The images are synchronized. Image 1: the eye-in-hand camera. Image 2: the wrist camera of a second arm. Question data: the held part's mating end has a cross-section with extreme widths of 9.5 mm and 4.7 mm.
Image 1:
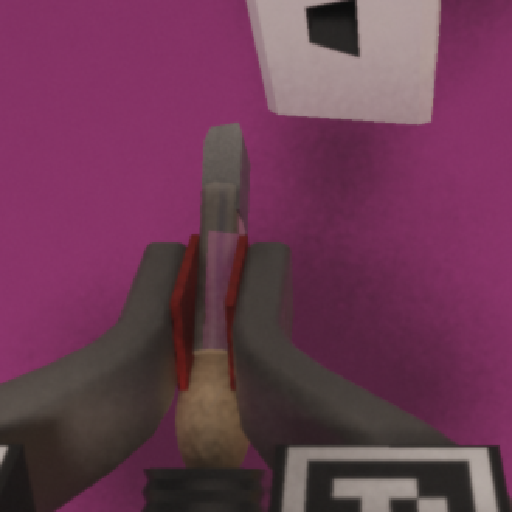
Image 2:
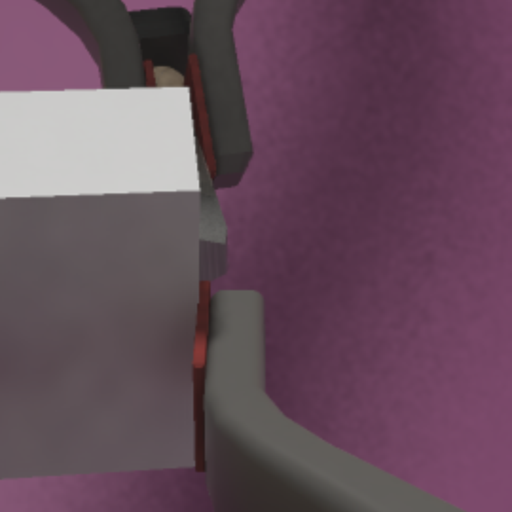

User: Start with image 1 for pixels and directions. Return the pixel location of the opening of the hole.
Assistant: [332, 27]
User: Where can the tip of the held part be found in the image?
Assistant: [227, 133]
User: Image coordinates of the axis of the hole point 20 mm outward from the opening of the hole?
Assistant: [310, 183]
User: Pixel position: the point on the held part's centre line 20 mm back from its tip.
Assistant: [220, 293]
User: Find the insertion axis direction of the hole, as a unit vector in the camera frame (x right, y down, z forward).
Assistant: [0.11, -0.90, 0.43]
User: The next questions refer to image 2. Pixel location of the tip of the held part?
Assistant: [211, 261]
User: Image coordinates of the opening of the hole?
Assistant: [90, 219]
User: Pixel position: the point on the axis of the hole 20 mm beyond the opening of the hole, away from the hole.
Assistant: [88, 100]
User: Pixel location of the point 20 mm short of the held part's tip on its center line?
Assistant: [183, 168]
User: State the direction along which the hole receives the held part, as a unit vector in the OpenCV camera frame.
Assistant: [0.12, 0.70, -0.70]
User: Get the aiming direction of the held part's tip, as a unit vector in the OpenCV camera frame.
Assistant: [0.22, 0.59, -0.77]
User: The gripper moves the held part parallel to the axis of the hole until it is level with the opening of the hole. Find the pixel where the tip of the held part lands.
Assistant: [215, 304]
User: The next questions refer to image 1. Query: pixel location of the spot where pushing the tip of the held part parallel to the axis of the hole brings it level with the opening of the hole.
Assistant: [236, 86]
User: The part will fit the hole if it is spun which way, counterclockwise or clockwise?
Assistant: counterclockwise
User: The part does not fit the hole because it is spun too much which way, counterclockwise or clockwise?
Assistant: clockwise
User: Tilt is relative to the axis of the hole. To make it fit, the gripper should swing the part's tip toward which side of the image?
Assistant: Right
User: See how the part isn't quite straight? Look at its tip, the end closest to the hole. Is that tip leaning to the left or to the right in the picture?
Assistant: Left
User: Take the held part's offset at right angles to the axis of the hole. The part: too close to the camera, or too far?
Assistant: Too far
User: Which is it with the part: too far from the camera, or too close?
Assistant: Too far from the camera, 15.5 mm.
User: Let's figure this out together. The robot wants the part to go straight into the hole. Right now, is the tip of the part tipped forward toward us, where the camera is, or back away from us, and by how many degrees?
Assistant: Forward toward us, 7 degrees.
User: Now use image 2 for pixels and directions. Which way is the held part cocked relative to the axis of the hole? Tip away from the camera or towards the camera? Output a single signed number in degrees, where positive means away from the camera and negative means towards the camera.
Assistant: -8
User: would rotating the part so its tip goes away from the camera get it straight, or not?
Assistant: yes
